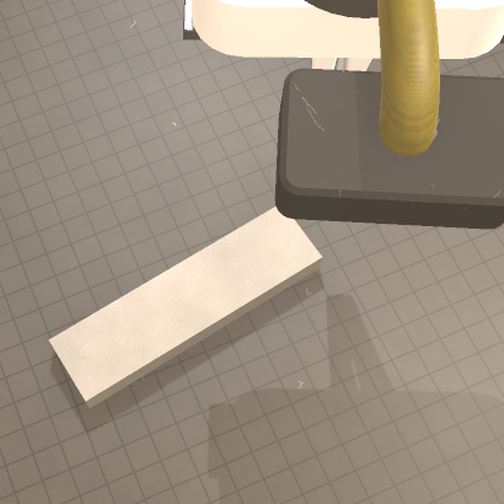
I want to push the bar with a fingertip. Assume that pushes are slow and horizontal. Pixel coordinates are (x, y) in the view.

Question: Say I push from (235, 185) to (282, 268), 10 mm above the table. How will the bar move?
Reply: It slides, and turns clockwise by about 25° (seen from above).

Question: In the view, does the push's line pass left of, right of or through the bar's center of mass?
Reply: Right of it

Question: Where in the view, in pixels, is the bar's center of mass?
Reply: (188, 302)

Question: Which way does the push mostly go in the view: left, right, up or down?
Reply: down
